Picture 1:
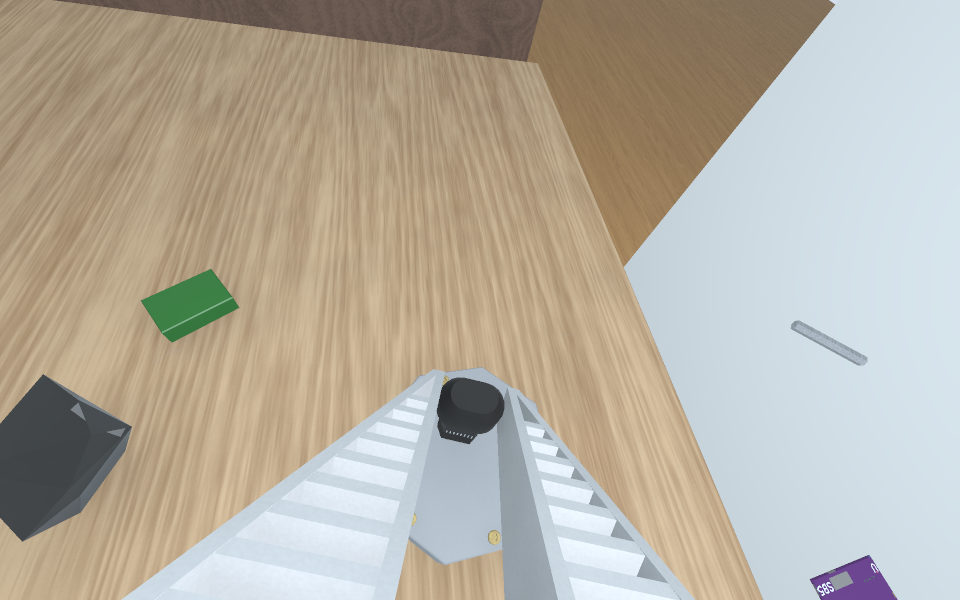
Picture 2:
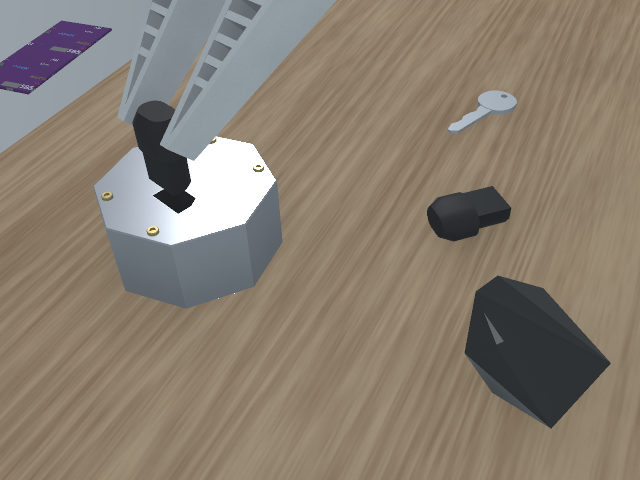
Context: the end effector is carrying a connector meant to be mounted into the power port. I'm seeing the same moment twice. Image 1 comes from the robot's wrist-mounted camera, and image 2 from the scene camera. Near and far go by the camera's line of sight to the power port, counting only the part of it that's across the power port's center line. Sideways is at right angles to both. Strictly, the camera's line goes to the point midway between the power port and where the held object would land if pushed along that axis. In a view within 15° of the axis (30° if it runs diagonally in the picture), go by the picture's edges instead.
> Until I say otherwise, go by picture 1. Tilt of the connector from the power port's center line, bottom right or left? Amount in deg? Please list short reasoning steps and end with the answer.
Bottom at x=461, y=422
30 mm back along its center line: x=472, y=400
If it were straight, that would be at x=472, y=400
The difference has a component of 0.0 px left
At about 2.71 px/mm, that's 0.0 / 2.71 = 0.0 mm
Its upper end leans asin(0.0 / 30) = 0° that way
Answer: 0 degrees
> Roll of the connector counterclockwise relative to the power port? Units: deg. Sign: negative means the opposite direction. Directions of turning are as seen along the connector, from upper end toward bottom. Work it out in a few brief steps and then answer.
Across its bottom, its midline runs from x=440, y=418 to x=481, y=427
Matched to the power port, that would run from x=440, y=418 to x=481, y=427
So it's rolled about 0°
Answer: 0
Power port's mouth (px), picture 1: x=457, y=427
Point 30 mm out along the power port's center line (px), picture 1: x=468, y=407
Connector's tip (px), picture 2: x=172, y=181
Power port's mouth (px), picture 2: x=175, y=198
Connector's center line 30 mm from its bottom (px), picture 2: x=159, y=122
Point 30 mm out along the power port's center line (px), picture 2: x=163, y=141
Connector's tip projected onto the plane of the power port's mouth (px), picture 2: x=175, y=198
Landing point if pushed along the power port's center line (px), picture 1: x=458, y=428
